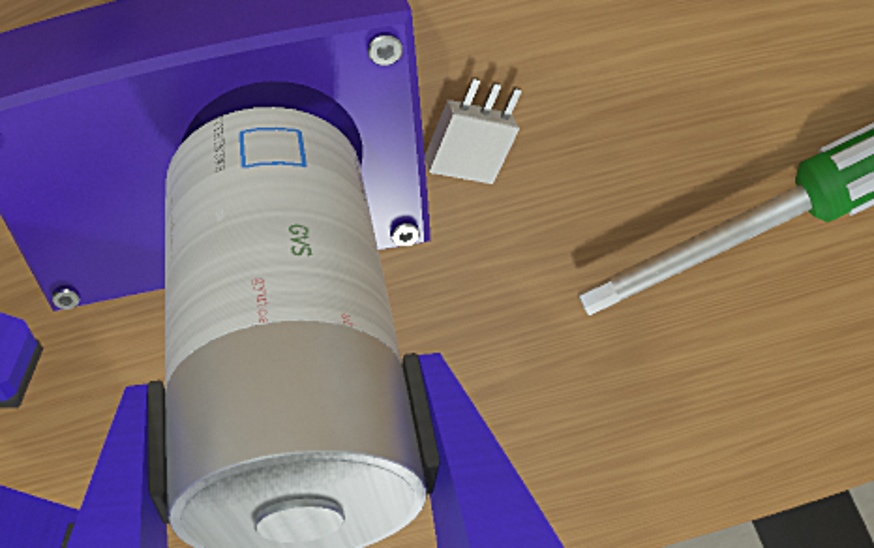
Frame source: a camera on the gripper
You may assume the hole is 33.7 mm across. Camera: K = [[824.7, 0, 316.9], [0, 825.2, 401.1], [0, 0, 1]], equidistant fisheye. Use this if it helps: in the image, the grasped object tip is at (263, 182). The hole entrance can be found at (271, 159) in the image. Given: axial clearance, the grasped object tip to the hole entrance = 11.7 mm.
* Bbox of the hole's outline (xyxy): [179, 81, 362, 228]
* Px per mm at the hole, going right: 5.5
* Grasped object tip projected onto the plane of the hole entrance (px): (260, 143)

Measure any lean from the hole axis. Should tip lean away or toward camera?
away

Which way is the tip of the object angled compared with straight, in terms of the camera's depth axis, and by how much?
Toward the camera, 5°

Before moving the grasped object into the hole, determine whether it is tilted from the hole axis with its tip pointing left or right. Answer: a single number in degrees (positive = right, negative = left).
-1

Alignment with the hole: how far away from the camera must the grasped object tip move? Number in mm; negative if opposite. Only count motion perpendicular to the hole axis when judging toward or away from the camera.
+3.8

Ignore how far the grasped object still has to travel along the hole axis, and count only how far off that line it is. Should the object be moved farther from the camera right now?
Yes
